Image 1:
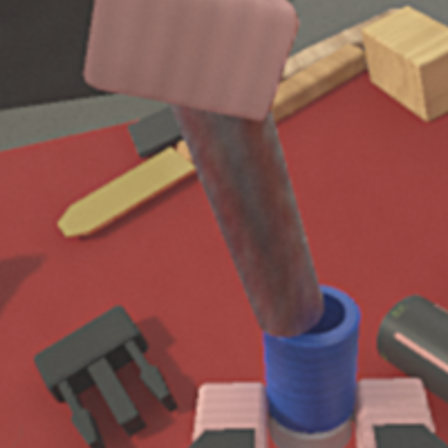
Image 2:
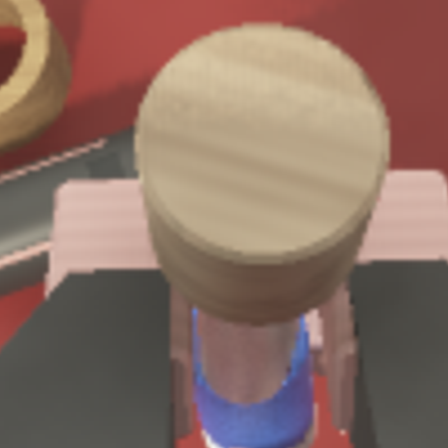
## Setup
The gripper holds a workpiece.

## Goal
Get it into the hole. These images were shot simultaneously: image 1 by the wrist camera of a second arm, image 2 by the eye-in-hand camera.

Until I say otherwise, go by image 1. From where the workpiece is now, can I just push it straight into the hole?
Not yet. Swing the workpiece's rear end 12 deg right and 10 deg away from the camera, pivoting on its tip. Shift the workpiece 2.9 mm right and 1.2 mm away from the camera. Then slide it straight in.
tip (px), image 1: (289, 310)
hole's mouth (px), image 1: (311, 312)
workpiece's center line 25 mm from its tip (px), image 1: (236, 152)
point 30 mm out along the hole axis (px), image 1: (311, 85)
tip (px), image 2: (245, 359)
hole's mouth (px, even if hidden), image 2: (244, 338)
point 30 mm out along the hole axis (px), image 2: (217, 186)
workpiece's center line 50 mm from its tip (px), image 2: (256, 221)
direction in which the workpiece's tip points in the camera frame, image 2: [0.00, 0.28, 0.96]
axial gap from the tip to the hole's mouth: 1.4 mm
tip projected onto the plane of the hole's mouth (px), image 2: (246, 365)
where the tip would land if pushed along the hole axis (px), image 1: (290, 318)

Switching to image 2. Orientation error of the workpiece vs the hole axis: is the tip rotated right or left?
left

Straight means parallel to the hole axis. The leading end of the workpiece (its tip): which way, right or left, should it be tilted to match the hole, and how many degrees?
Right, 3°
